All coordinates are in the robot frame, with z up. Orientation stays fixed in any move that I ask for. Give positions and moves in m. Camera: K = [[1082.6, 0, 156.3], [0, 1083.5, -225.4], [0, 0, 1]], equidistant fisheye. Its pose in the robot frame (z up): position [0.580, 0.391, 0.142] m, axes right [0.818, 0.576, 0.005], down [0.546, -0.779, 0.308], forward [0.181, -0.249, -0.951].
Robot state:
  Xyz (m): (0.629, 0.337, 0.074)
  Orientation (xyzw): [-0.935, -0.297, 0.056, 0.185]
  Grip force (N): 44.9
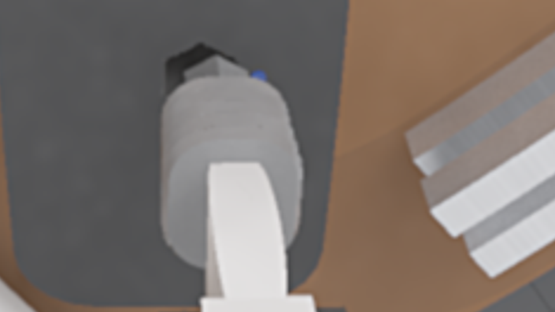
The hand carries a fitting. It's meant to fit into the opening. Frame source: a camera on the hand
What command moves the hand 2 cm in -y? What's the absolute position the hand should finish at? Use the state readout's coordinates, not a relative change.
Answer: (0.629, 0.317, 0.074)

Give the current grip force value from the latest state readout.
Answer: 44.9 N
